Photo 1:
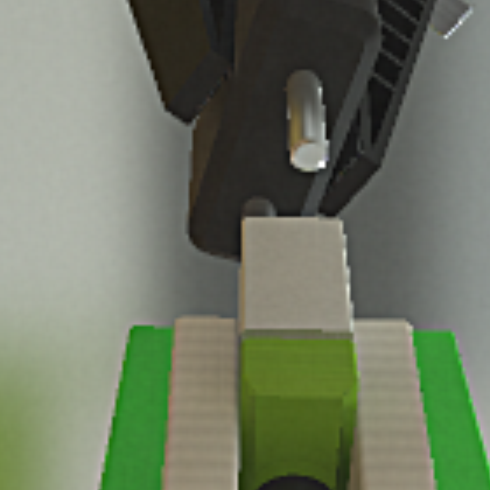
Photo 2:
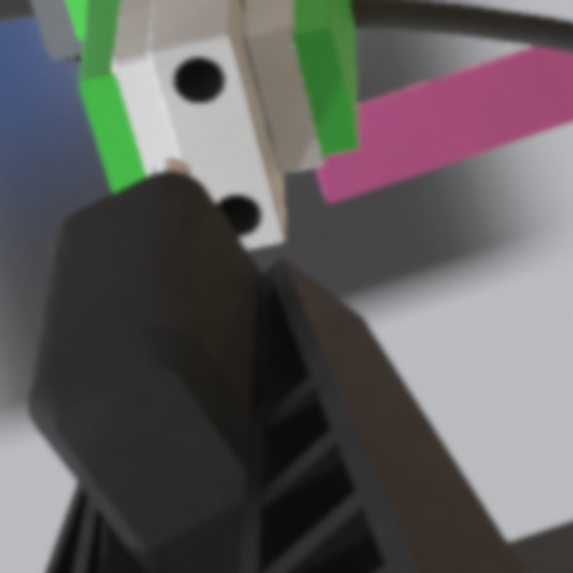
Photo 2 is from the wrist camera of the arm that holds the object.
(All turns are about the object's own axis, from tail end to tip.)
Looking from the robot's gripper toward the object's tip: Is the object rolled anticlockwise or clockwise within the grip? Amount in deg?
20° clockwise
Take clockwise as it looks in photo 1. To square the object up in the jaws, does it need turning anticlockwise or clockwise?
Clockwise
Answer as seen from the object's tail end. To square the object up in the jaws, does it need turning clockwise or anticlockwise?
Anticlockwise
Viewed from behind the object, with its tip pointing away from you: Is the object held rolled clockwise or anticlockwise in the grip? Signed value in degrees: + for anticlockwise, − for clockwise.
-20
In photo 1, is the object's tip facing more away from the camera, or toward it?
Toward
